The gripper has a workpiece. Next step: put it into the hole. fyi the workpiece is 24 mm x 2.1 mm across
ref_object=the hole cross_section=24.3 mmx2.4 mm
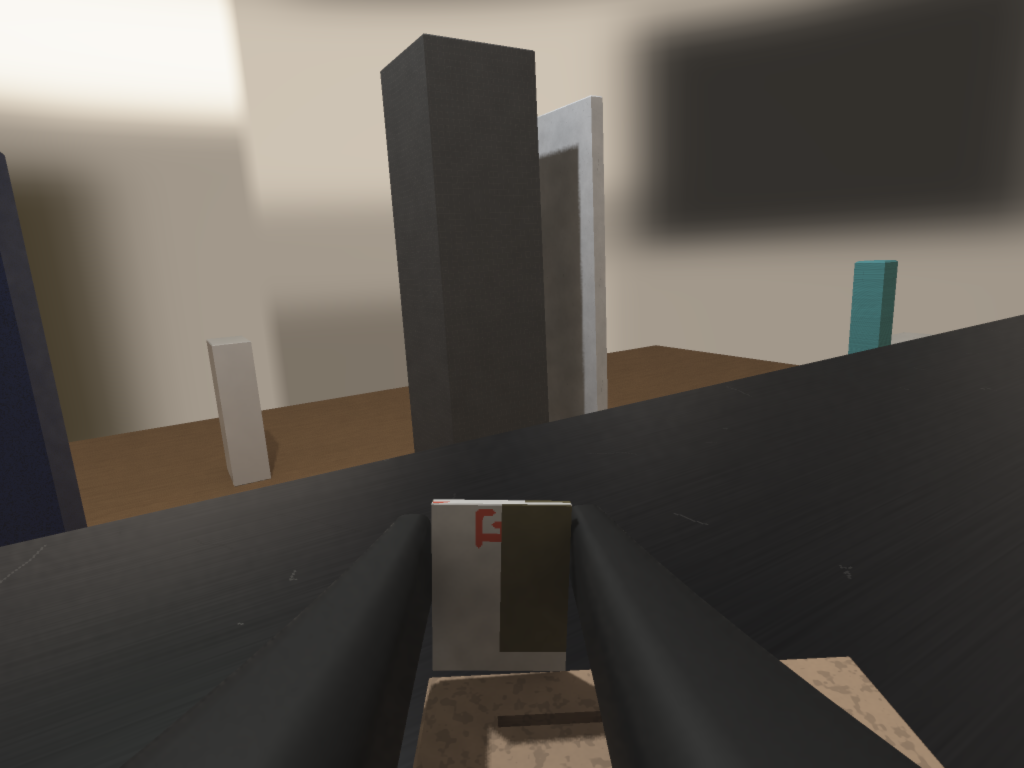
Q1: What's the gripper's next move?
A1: Swing the workpiece's back end 4° left, pivoting on its lower end. Shift the workpiece 12 mm right and 11 mm closer to the camera. Then slide it straight in.
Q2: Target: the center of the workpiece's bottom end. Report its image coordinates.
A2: (499, 667)
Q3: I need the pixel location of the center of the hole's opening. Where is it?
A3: (570, 718)
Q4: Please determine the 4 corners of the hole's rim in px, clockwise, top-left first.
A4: (497, 716), (642, 708), (645, 719), (497, 727)
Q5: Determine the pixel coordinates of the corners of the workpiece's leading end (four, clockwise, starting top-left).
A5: (433, 663), (564, 664), (565, 671), (432, 671)
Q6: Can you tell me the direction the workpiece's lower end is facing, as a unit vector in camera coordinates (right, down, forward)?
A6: [-0.02, 0.98, 0.19]
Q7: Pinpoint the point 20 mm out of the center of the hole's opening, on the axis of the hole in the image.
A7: (567, 610)
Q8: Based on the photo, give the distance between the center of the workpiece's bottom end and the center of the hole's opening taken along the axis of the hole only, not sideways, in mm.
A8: 2 mm
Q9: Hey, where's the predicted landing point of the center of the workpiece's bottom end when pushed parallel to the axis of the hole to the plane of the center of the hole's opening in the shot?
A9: (499, 676)
